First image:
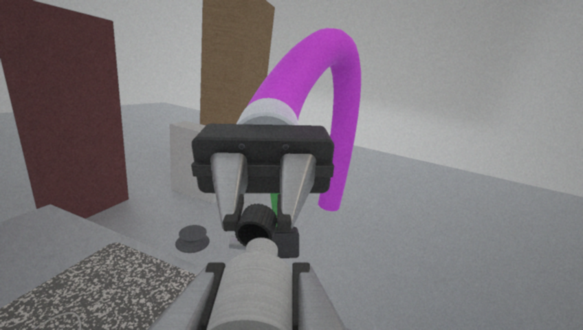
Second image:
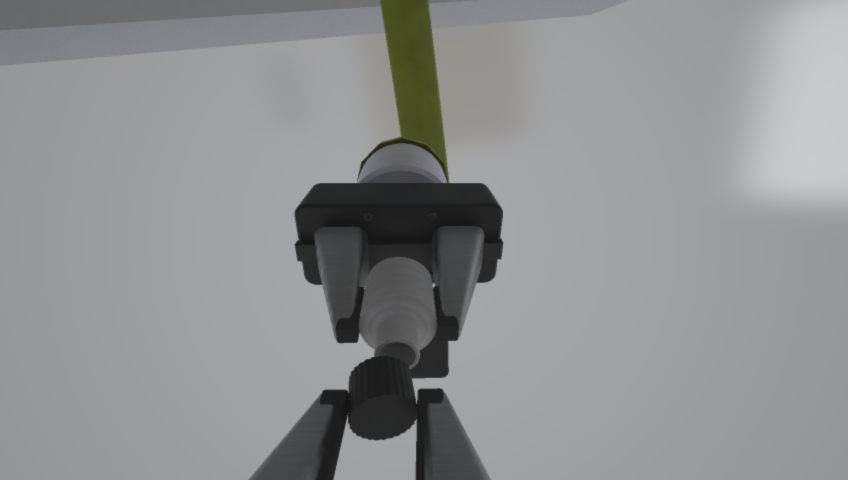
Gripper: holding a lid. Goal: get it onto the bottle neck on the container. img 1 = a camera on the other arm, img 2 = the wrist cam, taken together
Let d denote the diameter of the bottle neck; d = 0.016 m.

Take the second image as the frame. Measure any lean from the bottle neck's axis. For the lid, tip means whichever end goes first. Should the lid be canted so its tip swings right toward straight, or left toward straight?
Right
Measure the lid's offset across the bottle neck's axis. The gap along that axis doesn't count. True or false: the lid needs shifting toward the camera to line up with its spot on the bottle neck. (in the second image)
True
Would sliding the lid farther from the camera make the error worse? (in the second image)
Yes
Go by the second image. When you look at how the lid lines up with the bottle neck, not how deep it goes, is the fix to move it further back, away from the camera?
No
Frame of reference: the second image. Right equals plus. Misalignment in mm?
-5.2 mm
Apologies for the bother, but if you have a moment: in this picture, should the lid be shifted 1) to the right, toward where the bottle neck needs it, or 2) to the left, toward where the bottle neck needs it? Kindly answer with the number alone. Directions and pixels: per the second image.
1
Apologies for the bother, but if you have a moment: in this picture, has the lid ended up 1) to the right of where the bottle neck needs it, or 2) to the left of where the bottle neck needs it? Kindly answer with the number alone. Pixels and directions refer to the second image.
2
